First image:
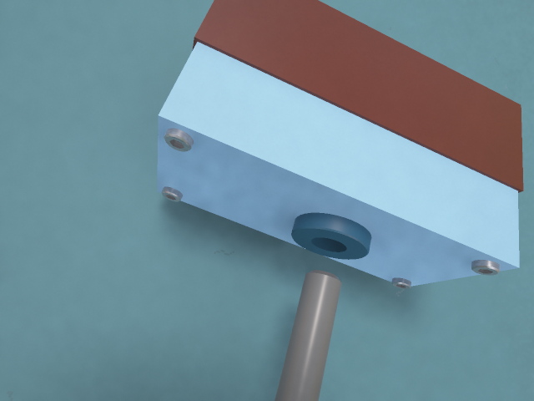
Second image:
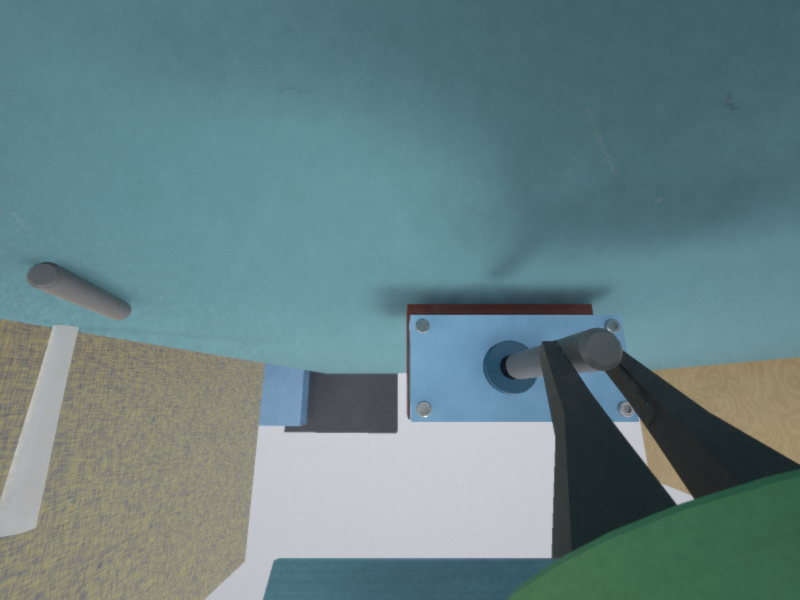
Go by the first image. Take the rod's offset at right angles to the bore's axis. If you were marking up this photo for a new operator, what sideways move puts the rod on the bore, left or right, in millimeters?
Left, 0.7 mm
